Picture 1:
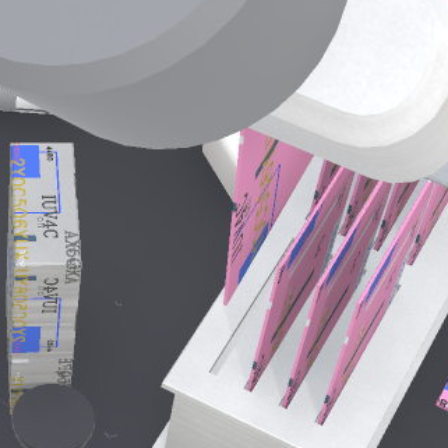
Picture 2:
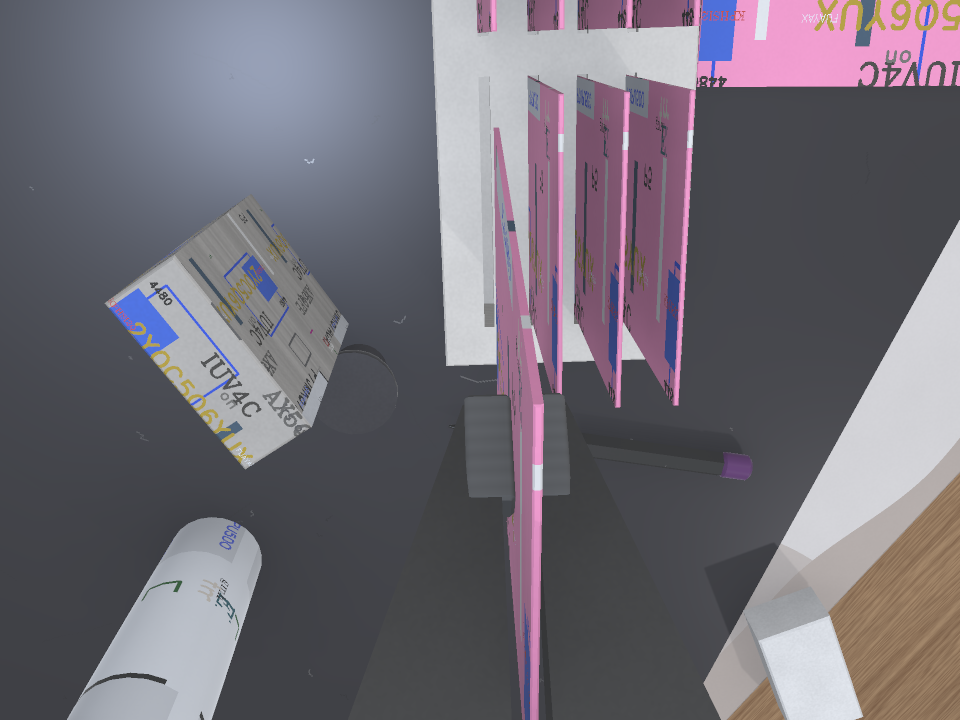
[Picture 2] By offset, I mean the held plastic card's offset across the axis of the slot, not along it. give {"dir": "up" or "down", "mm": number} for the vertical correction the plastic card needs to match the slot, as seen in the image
{"dir": "up", "mm": 5.1}
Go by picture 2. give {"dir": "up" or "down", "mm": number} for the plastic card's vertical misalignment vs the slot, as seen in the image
{"dir": "down", "mm": 5.1}
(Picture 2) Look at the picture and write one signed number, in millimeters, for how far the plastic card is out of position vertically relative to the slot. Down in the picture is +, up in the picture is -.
+5.1 mm
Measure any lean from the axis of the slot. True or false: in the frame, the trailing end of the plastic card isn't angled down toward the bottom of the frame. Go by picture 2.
False
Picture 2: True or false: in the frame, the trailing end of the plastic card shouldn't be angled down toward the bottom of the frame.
True
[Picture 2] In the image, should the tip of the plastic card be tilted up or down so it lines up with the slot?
down
